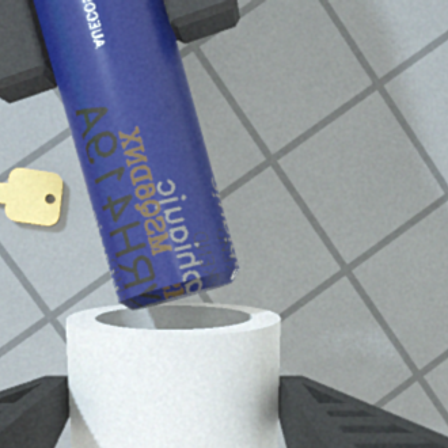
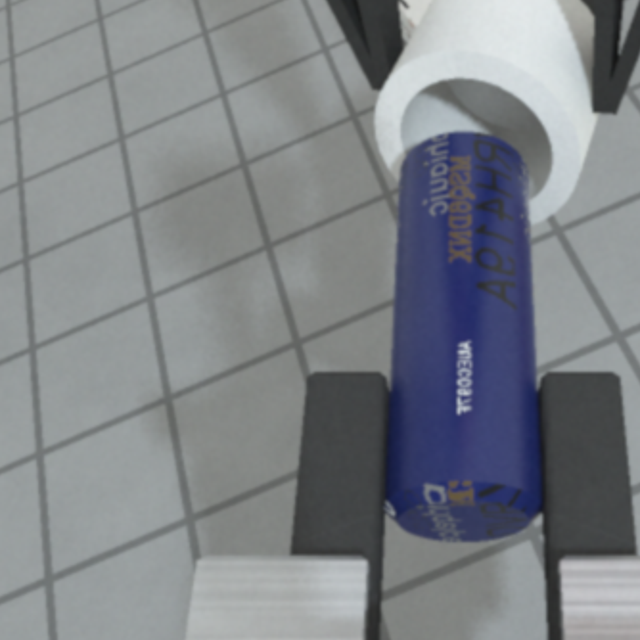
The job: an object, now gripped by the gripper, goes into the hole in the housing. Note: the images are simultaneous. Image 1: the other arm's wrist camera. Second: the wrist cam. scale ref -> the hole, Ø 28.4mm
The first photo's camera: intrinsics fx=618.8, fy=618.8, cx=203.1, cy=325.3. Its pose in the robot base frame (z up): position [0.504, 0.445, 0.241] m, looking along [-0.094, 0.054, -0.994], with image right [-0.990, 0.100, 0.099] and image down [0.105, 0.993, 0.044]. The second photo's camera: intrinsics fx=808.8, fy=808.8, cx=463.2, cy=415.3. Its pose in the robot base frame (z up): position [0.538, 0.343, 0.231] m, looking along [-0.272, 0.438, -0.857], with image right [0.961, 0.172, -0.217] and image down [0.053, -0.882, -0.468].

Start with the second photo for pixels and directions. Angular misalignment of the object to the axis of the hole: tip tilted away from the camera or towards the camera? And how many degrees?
Towards, 1°
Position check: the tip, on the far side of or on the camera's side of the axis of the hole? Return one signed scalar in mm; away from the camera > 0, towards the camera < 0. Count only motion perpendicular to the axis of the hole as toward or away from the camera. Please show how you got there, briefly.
The second photo: tip at x=463, y=170, hole at x=475, y=149
The first photo: tip at x=182, y=296, hole at x=174, y=316
Let g be the gap along the axis, d the offset away from the second photo's camera, and s the offset to the right in the second photo
s ≈ -0.4 mm
In the second photo it looks 4.2 mm out along the axis: 0.67 g + 0.75 d = 4.2
In the first photo it looks 3.6 mm out along the axis: 0.99 g + 0.14 d + 0.07 s = 3.6
Solving: g = 3.3 mm, d = 2.7 mm
So: 2.7
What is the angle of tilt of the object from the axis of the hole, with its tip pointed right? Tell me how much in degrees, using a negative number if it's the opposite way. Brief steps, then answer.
Tip at x=463, y=170
50 mm back along its center line: x=463, y=422
If it were straight, that would be at x=368, y=391
The difference has a component of 100.5 px right
At about 6.65 px/mm, that's 100.5 / 6.65 = 15.1 mm
Its back end leans asin(15.1 / 50) = 18° that way, so its tip points left
So: -18
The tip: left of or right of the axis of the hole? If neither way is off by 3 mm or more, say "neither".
neither
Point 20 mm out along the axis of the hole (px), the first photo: x=173, y=203
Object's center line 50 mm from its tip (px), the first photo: x=108, y=31
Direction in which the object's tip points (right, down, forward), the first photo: [0.27, 0.96, 0.02]
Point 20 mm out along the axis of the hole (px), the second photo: x=442, y=226
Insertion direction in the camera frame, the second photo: [0.28, -0.81, 0.52]
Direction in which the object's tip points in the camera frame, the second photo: [0.00, -0.90, 0.44]
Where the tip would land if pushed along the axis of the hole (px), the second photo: x=468, y=159
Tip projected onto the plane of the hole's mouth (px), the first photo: x=182, y=314
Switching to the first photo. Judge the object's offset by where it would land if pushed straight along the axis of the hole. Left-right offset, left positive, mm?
-1.5 mm
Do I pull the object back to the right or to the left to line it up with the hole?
left
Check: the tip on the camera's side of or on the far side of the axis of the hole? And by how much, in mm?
Far side, 2.2 mm
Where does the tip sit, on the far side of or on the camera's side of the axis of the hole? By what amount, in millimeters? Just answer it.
Far side, 2.2 mm
